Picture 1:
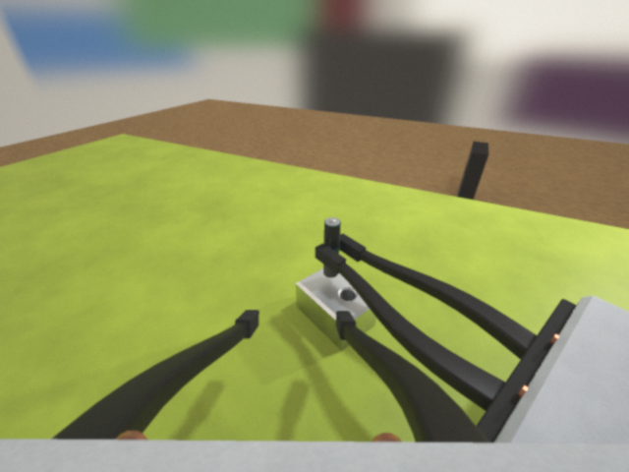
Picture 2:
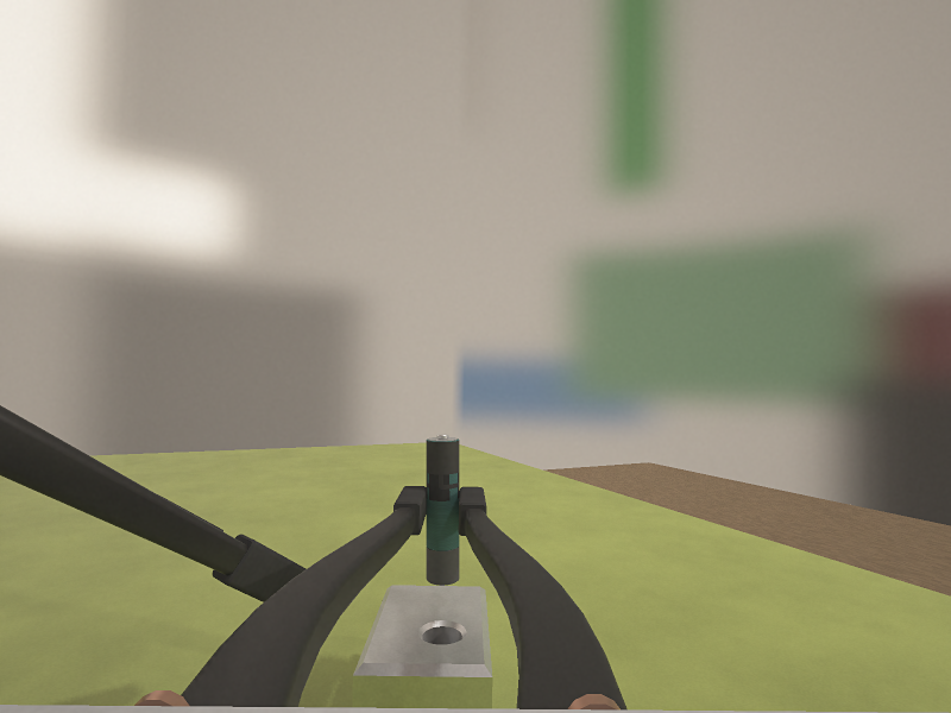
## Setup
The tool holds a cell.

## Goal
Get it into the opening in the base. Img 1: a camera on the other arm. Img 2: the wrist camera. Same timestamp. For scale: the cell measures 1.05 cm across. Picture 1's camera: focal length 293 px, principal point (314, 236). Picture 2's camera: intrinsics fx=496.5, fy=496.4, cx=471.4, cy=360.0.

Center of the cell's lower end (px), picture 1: (330, 273)
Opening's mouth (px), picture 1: (347, 293)
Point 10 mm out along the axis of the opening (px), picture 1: (348, 283)
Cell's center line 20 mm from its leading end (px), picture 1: (331, 251)
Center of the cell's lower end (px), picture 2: (443, 579)
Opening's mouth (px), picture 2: (442, 632)
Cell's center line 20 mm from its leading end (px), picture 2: (442, 515)
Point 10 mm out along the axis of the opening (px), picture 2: (443, 595)
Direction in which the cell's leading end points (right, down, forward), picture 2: [0.00, 1.00, -0.03]
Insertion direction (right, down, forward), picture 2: [-0.02, 1.00, -0.04]
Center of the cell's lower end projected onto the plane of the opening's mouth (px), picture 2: (442, 604)
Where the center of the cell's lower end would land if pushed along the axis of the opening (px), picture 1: (330, 281)

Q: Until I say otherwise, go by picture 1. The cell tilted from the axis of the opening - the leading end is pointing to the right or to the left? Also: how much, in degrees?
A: 0 degrees

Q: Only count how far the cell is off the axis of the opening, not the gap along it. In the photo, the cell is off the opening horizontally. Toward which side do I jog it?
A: The right side

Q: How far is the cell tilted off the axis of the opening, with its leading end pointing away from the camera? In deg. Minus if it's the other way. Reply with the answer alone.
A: +1

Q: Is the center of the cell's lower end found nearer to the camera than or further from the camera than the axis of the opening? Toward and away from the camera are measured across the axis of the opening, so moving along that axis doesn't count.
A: Further

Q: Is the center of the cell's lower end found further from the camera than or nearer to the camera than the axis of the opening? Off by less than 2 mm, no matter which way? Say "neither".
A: Further
